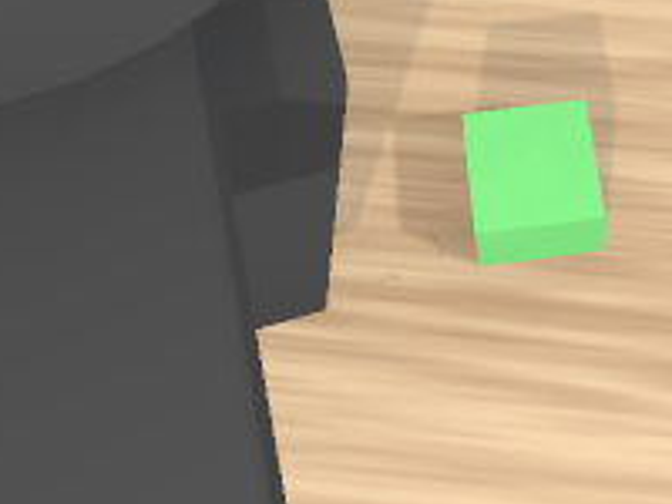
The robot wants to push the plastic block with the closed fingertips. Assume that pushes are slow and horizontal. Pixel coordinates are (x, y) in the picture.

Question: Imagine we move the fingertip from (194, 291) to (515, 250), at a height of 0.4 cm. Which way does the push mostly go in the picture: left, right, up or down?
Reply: right

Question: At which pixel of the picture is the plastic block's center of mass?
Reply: (533, 182)

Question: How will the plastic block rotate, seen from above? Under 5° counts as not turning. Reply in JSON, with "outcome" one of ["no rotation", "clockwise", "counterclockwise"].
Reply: {"outcome": "counterclockwise"}
